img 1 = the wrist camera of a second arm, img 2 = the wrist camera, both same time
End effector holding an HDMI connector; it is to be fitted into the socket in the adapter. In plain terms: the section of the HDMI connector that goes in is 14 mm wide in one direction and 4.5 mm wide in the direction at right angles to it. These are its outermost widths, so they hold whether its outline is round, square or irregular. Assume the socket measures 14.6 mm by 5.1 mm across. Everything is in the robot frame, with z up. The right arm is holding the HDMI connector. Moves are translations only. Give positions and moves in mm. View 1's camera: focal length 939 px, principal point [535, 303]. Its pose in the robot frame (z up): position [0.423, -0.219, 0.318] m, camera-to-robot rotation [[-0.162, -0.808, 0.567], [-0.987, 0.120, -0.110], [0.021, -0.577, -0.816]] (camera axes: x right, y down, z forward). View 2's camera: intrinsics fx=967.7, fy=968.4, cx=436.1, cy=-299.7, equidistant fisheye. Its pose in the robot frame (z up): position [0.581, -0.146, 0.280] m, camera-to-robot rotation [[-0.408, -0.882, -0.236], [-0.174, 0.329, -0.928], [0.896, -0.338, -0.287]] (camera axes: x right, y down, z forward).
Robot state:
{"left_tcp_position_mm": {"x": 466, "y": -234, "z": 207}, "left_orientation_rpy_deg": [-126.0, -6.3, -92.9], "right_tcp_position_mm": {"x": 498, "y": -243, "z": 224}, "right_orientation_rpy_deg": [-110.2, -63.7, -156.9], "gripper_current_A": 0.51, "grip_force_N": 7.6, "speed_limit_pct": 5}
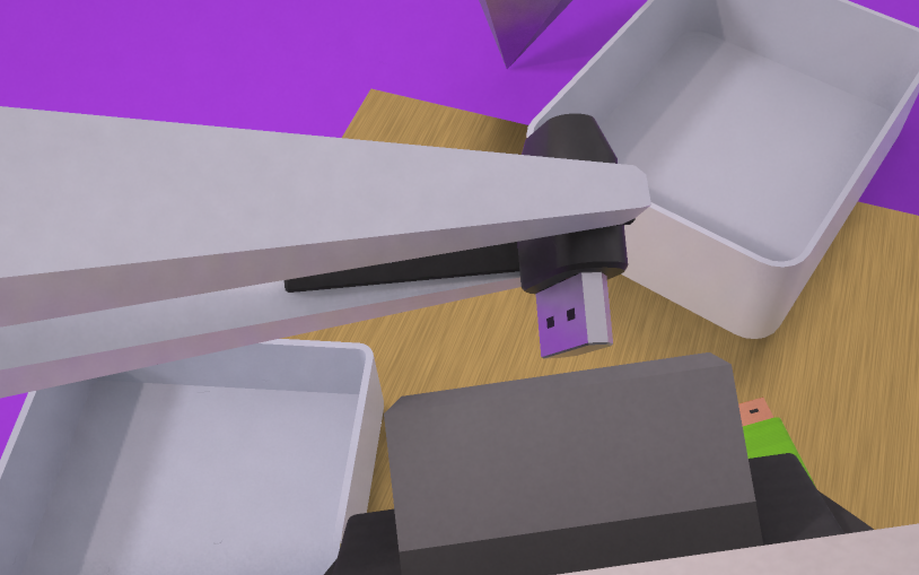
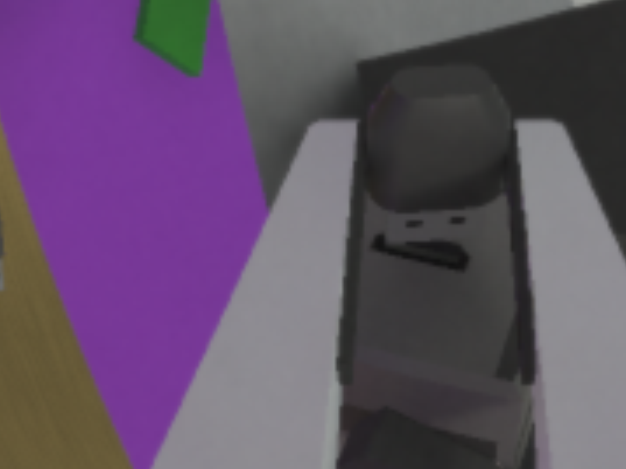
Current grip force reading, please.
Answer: 7.6 N

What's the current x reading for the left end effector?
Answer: 466
